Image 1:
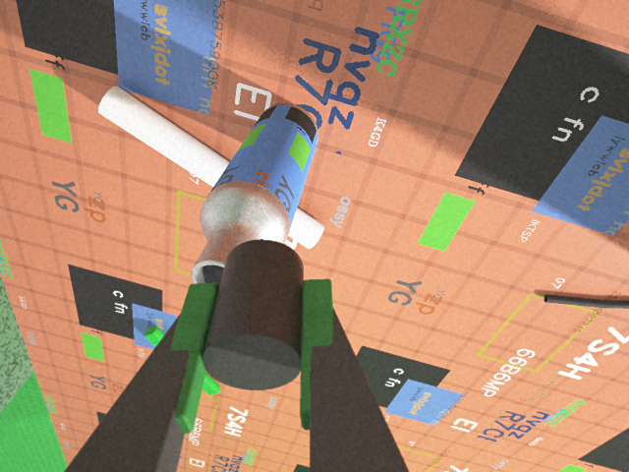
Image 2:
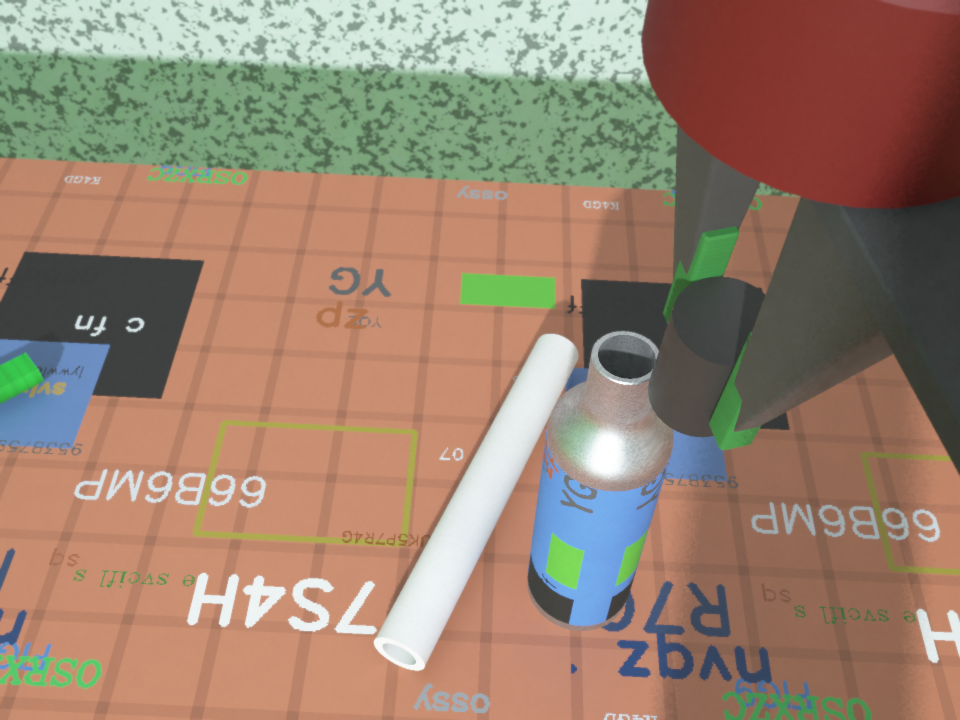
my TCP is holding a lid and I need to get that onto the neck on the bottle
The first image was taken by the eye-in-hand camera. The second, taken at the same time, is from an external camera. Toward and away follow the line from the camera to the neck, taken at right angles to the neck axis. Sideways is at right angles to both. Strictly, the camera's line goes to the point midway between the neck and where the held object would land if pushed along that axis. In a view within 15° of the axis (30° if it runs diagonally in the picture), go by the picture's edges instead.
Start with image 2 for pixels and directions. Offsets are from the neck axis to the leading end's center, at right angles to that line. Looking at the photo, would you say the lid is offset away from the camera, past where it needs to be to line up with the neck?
No
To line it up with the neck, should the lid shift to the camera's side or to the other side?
the other side
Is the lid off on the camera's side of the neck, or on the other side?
the camera's side
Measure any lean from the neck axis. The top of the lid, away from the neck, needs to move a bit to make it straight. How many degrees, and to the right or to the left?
2° to the left
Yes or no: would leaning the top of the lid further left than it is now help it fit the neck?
yes
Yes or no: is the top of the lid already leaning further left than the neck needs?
no
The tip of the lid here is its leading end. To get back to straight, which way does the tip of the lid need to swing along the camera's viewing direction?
Toward the camera
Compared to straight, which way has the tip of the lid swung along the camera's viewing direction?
Away from the camera
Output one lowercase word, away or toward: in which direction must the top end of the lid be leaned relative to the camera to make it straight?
away
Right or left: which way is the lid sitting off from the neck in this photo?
right
